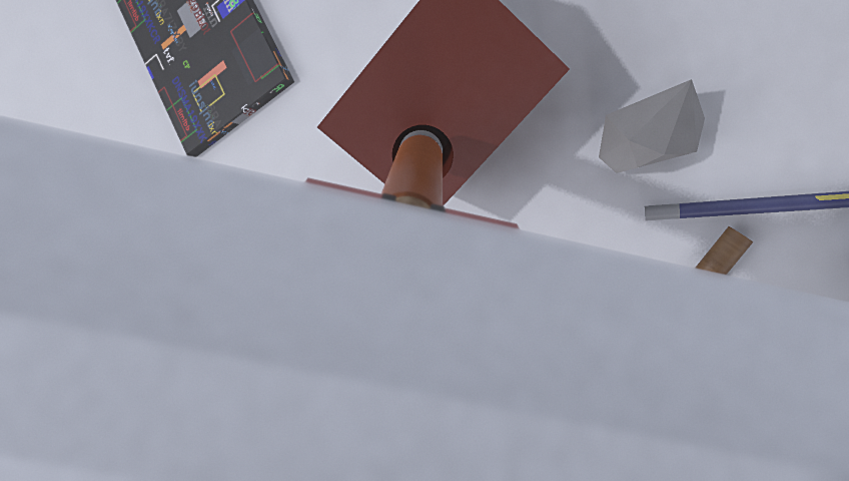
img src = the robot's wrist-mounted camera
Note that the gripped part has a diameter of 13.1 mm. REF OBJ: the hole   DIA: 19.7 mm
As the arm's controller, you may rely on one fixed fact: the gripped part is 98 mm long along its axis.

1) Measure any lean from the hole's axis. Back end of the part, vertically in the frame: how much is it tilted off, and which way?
1.8°, up
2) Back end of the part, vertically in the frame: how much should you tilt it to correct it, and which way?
1.8°, down
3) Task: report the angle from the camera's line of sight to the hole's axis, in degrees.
12.5°
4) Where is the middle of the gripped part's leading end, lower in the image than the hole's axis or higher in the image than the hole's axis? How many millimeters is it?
Higher, 4 mm
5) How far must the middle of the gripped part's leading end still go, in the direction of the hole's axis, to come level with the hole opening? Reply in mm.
Can't tell exactly from nearly end-on: roughly 0 to 21 mm. A look from the side would settle it.
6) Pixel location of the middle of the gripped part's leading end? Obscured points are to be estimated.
[421, 151]
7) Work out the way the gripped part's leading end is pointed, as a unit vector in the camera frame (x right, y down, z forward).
[0.03, -0.32, 0.95]
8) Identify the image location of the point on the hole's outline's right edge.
[453, 155]
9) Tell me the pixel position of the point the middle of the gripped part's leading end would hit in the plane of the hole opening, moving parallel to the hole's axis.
[421, 144]
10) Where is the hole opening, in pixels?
[422, 155]
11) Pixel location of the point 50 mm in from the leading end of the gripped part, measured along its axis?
[413, 191]
